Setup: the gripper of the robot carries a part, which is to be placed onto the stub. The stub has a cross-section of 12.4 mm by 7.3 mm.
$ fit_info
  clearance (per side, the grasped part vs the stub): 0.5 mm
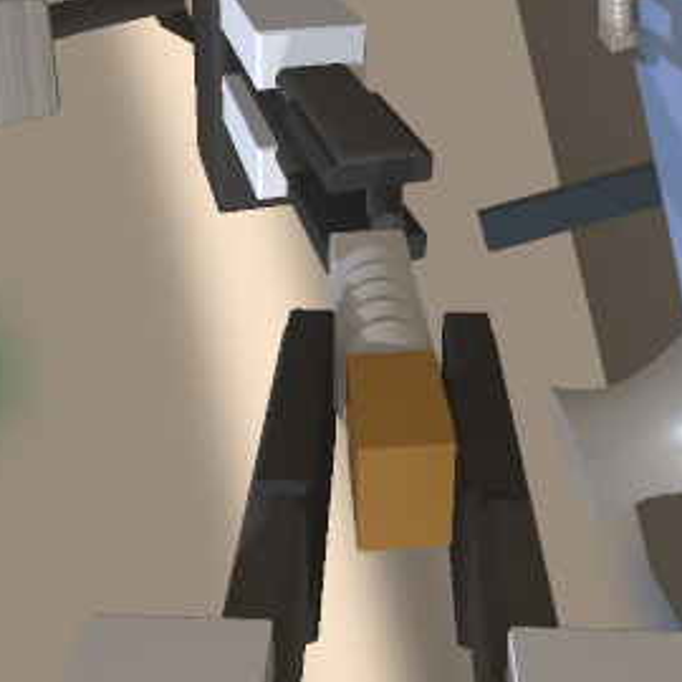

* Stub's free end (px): x=388, y=238
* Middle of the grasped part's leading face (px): x=366, y=274
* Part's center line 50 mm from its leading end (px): x=399, y=459
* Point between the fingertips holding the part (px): x=388, y=375
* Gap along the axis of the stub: 15 mm
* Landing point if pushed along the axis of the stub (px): x=365, y=237
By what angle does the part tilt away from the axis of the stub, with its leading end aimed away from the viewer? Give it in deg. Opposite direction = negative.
1
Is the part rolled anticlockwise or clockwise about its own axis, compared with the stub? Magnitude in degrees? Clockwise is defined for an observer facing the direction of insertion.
Anticlockwise, 2°
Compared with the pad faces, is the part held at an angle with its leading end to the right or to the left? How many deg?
Left, 7°
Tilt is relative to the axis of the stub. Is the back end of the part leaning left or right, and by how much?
Right, 4°
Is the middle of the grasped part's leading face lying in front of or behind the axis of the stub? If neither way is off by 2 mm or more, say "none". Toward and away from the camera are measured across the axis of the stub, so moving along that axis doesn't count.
none
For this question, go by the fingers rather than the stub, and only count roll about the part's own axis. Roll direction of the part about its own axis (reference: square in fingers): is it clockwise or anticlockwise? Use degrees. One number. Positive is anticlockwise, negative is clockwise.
0
